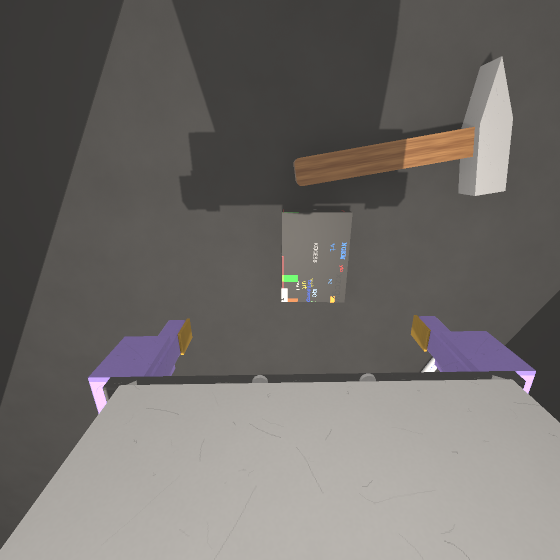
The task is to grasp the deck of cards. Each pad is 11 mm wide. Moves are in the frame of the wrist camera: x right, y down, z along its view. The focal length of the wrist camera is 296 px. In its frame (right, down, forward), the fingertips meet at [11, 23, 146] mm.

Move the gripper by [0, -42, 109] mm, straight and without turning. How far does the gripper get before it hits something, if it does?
All the way
